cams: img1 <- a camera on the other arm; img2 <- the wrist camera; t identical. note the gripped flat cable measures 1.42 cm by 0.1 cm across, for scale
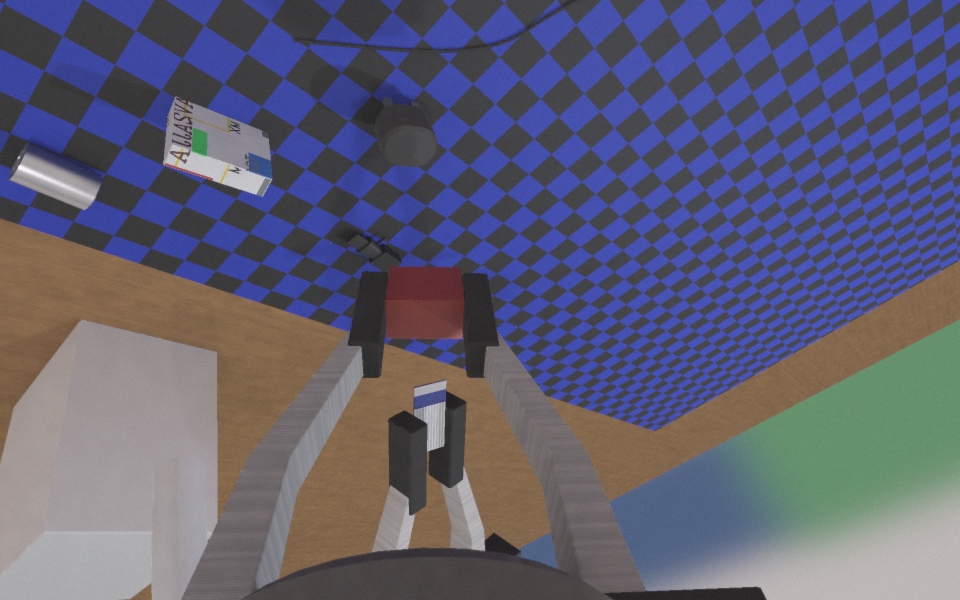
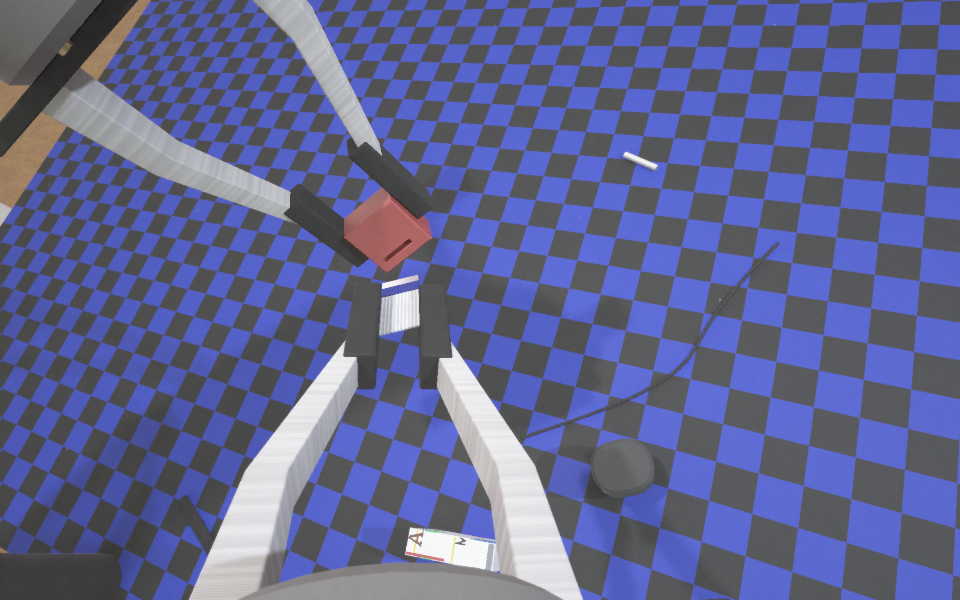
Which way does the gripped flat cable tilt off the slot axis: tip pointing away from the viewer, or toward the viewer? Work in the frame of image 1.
Away

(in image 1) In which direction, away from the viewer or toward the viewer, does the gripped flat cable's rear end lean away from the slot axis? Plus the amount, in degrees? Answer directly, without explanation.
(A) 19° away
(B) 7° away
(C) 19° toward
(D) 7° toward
D

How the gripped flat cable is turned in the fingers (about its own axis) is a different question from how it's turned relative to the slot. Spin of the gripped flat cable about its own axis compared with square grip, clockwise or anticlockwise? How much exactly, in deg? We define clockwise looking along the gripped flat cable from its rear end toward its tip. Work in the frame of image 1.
18° anticlockwise

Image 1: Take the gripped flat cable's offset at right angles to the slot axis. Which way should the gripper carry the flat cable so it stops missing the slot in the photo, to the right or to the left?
It should carry it to the left.

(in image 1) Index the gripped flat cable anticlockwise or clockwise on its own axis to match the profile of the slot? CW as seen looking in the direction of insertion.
Anticlockwise

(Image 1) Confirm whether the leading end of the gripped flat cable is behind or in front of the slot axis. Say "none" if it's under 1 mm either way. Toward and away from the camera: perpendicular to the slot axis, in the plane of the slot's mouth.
In front

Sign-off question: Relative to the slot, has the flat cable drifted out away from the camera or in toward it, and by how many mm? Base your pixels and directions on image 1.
In toward the camera, 5.7 mm
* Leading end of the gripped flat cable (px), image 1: (430, 383)
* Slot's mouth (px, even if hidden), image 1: (420, 310)
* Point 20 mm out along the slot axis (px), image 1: (420, 353)
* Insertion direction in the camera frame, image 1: [0.06, -0.87, -0.48]
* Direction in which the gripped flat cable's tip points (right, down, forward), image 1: [0.05, -0.93, -0.37]
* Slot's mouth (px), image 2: (397, 251)
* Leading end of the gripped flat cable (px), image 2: (400, 280)
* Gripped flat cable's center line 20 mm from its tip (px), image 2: (399, 309)
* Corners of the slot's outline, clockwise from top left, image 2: (382, 259), (409, 239), (412, 242), (386, 262)
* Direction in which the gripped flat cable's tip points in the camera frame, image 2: [-0.11, -0.55, 0.83]
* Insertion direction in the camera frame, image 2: [-0.18, -0.62, 0.76]
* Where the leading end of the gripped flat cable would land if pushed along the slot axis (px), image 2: (395, 237)
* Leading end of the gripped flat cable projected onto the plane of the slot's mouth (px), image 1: (431, 318)
